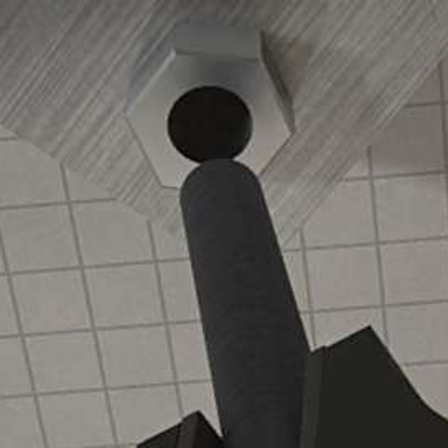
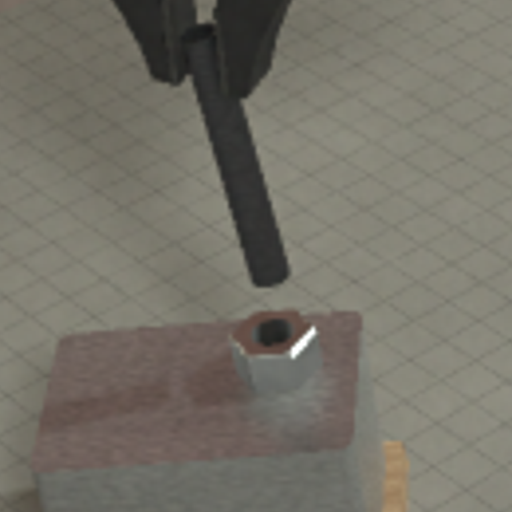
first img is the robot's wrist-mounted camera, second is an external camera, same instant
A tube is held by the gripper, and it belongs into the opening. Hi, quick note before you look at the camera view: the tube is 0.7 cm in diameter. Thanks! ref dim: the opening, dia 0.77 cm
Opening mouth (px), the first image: [210, 125]
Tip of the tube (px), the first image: [221, 197]
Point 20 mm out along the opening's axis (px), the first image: [207, 222]
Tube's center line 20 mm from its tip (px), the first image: [245, 300]
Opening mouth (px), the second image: [272, 332]
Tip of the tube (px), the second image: [270, 276]
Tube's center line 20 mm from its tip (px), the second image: [242, 178]
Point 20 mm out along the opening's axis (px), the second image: [254, 238]
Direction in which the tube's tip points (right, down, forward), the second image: [0.23, 0.79, 0.57]
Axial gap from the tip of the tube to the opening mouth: 10 mm
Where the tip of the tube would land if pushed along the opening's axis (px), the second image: [280, 324]
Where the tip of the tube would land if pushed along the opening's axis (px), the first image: [221, 148]
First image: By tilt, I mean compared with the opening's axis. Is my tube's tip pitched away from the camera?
Yes.
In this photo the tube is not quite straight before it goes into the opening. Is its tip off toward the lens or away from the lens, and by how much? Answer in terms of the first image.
Away from the lens, 3°
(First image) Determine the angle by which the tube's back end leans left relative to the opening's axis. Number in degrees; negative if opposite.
-5
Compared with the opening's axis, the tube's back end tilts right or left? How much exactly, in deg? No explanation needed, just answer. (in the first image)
5 degrees right
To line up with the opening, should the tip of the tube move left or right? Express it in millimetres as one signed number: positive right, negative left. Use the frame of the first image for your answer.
-1
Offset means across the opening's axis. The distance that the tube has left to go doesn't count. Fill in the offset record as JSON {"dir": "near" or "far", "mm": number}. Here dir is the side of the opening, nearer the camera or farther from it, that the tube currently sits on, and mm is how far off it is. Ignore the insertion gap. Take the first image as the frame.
{"dir": "far", "mm": 2}
